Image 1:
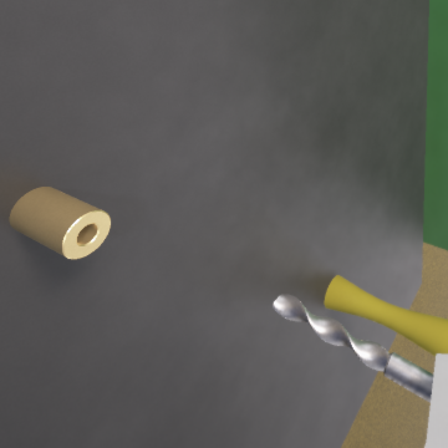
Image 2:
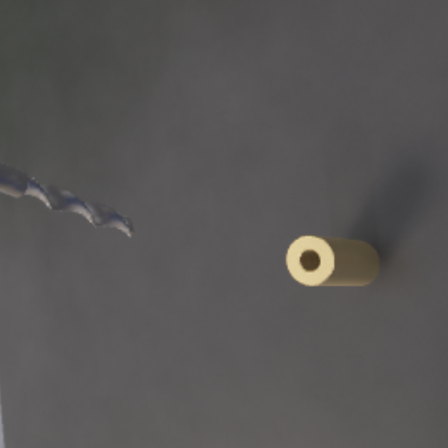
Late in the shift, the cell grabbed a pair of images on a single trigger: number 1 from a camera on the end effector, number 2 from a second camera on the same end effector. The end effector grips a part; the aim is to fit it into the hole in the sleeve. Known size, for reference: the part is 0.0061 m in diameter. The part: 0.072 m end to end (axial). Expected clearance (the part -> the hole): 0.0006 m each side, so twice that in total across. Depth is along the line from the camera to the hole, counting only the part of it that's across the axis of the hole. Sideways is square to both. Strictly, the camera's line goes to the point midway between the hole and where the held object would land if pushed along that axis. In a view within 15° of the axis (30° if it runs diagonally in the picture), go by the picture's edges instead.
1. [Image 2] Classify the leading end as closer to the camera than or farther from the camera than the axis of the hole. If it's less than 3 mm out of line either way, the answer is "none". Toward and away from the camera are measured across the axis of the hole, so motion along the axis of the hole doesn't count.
farther
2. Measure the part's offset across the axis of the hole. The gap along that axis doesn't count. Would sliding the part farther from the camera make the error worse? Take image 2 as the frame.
Yes
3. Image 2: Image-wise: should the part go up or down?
Down
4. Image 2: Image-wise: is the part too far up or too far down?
Too far up
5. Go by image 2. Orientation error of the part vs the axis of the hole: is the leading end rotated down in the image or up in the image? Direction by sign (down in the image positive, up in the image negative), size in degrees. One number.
10.4
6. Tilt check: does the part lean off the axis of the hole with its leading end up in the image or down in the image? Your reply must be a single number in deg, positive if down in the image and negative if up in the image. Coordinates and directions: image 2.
10.4
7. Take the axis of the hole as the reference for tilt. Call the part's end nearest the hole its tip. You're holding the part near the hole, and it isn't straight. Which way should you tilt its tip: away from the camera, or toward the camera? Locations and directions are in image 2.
toward
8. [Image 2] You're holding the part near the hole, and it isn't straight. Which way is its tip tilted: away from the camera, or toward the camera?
away
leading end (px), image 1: [277, 300]
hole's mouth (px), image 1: [88, 234]
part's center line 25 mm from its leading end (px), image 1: [345, 338]
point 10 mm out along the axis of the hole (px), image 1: [105, 243]
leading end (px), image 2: [128, 226]
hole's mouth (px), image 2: [309, 260]
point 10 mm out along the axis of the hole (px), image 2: [293, 259]
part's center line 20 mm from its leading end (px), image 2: [78, 207]
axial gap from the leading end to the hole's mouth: 82.3 mm
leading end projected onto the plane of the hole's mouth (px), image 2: [294, 241]
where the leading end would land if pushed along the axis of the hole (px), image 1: [110, 222]
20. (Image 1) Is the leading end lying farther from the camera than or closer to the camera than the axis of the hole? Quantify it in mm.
5.2 mm farther
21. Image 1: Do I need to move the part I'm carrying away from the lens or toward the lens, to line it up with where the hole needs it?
I need to move it toward the lens.
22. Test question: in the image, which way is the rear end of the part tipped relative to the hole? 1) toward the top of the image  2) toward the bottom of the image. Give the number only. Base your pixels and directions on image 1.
2
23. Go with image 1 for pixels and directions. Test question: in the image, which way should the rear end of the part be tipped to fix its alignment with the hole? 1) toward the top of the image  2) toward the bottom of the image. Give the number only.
1
